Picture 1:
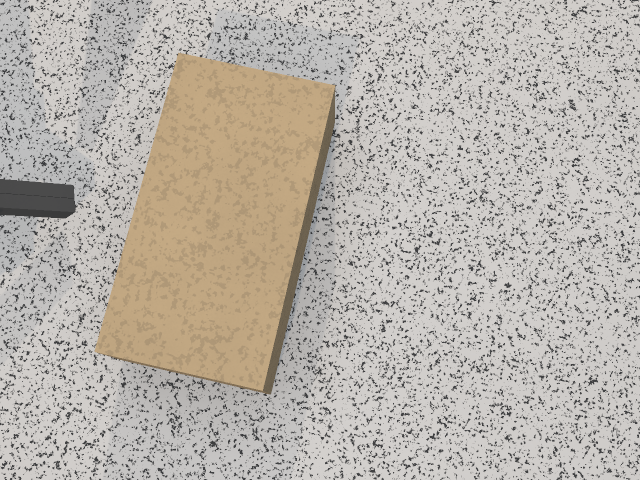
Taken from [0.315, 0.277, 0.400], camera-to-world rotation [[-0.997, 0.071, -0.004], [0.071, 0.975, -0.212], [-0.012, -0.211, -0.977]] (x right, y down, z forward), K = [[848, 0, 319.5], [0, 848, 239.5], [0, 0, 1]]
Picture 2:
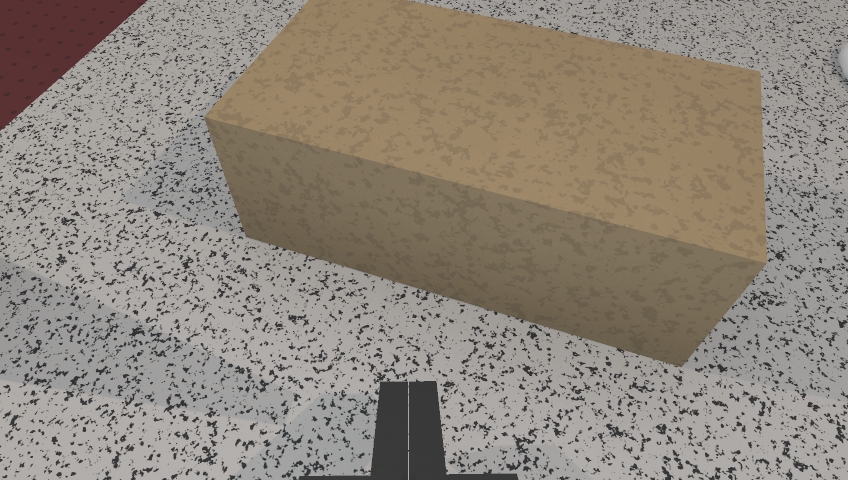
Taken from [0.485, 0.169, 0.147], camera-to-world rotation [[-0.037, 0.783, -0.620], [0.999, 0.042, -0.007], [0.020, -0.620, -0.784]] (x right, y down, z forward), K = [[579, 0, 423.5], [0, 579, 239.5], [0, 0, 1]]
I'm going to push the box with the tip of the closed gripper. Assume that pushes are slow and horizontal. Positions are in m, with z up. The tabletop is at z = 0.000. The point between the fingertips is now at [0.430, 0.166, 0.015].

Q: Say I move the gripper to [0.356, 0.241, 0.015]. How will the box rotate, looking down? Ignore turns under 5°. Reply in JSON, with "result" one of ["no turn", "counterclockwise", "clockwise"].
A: {"result": "counterclockwise"}

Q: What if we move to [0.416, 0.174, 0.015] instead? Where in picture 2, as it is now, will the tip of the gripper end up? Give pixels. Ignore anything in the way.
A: [441, 350]

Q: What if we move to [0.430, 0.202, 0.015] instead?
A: [560, 409]
